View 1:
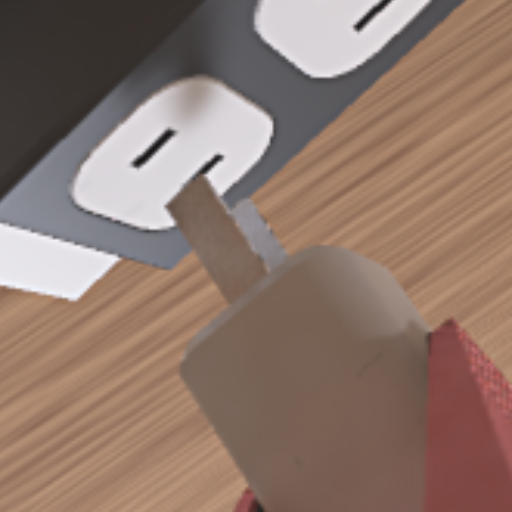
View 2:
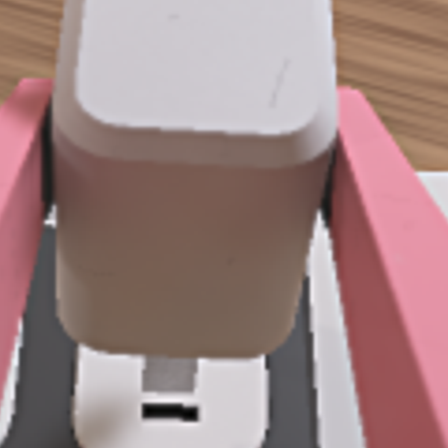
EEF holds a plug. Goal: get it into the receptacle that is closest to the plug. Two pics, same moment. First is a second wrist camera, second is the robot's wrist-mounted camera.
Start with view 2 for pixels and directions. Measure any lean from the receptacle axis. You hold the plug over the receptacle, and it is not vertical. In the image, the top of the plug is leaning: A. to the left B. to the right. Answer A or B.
B

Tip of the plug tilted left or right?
Left

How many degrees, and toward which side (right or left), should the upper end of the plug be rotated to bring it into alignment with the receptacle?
2° to the left

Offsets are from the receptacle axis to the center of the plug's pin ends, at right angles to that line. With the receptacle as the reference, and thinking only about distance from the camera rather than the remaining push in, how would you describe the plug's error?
Closer to the camera than the target
